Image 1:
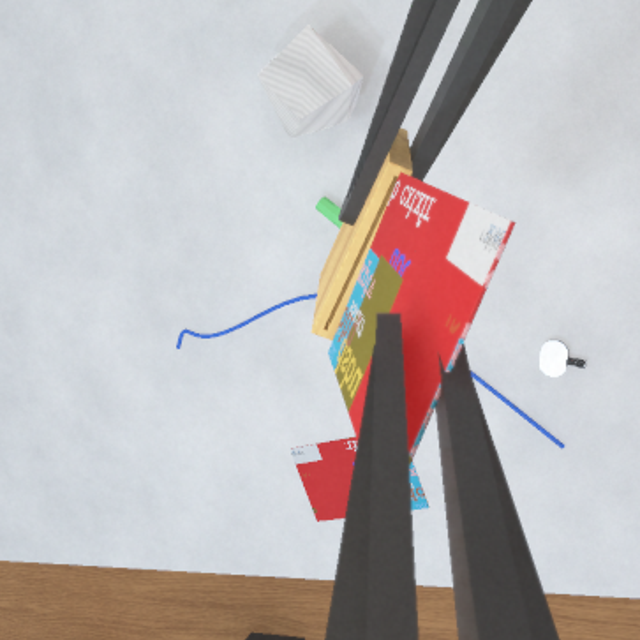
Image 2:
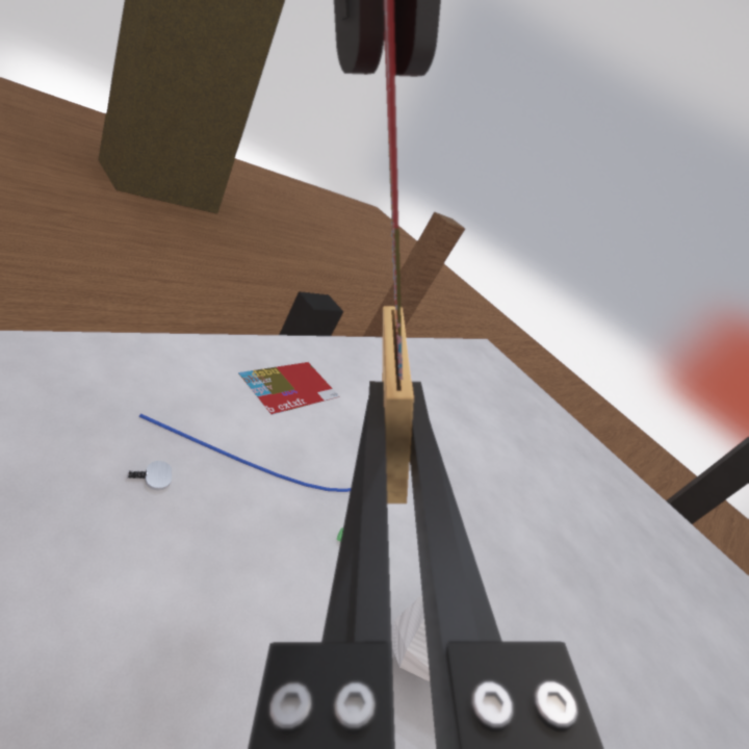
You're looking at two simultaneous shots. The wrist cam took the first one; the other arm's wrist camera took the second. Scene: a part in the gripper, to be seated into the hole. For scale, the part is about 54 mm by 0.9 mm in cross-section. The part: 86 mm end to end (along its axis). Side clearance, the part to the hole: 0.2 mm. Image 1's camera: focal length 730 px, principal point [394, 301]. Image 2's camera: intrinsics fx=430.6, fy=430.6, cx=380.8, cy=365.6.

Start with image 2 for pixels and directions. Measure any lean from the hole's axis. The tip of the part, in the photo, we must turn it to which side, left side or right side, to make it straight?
left
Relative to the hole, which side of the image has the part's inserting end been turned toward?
Right
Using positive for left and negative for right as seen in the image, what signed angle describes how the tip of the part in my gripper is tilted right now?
-3°
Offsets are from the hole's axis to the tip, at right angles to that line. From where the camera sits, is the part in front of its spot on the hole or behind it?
in front
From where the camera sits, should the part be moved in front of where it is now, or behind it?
behind
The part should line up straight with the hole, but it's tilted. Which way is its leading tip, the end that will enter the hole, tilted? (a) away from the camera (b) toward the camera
a
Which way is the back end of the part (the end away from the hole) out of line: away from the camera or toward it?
Toward it
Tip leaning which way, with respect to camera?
Away from the camera.
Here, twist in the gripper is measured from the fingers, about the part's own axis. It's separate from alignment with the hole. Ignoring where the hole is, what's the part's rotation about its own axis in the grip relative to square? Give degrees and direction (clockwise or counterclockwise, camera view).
23° clockwise
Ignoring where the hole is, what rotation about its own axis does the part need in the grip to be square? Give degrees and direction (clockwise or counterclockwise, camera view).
23° counterclockwise
